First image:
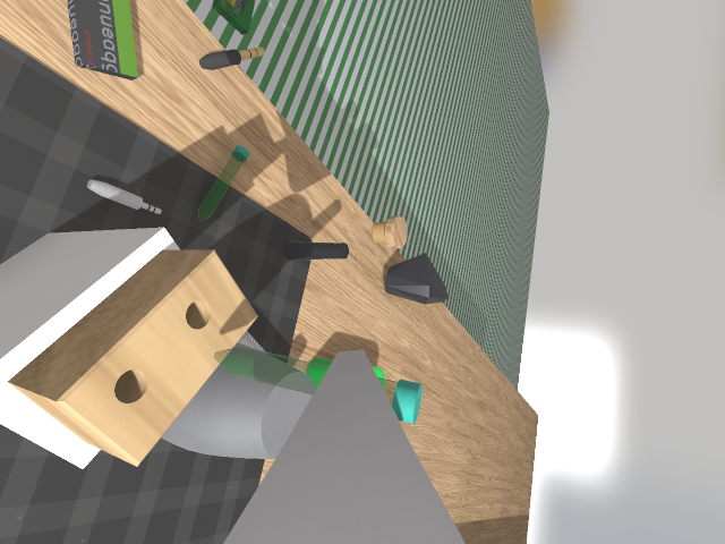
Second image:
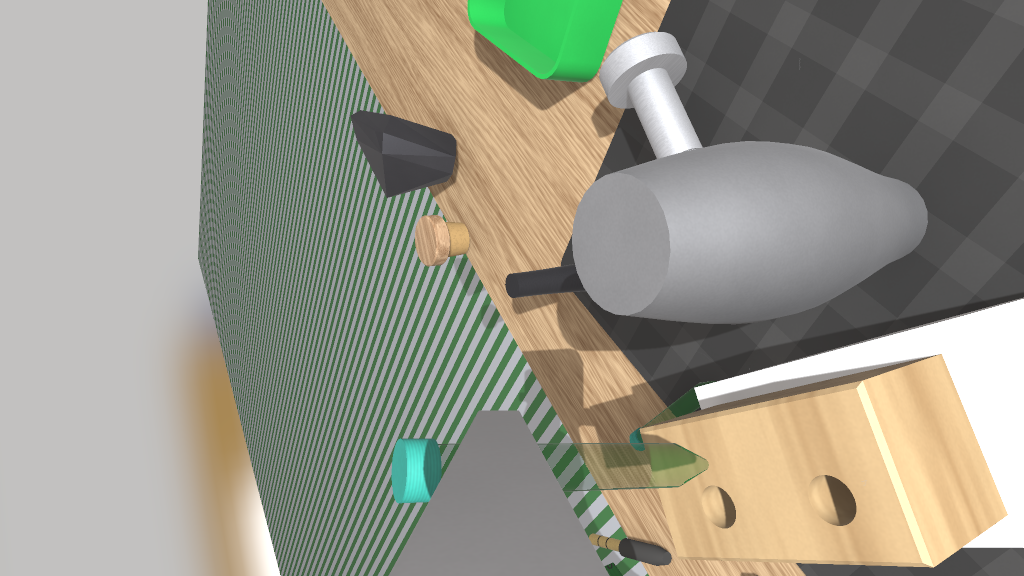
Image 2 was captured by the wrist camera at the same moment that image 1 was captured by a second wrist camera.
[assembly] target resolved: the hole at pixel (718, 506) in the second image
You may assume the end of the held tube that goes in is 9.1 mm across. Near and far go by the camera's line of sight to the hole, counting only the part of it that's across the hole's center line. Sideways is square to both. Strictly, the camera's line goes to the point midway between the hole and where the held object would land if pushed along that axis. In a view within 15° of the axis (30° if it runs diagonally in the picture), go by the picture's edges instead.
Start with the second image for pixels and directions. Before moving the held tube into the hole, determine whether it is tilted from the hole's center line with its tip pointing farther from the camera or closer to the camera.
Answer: closer
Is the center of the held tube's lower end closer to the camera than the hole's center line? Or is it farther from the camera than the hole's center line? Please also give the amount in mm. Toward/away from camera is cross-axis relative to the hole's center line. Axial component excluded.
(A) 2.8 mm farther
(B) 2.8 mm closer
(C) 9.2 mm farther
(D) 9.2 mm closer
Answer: D
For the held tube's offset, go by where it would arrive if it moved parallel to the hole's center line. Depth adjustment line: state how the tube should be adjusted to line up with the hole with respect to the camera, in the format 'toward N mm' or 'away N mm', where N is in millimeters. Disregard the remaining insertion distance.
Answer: away 9.2 mm
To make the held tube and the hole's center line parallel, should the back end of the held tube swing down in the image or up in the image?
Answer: down
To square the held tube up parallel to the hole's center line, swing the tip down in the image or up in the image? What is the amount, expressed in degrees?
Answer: 15 deg up
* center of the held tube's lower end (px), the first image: [216, 355]
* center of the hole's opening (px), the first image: [198, 314]
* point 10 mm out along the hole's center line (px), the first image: [218, 317]
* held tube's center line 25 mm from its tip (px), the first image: [284, 371]
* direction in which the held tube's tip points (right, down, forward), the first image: [-0.94, -0.14, 0.31]
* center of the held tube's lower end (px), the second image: [705, 464]
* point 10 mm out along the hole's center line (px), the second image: [688, 520]
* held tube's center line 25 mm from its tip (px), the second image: [604, 466]
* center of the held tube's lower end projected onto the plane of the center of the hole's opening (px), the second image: [726, 456]
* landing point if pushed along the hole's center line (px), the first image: [201, 352]
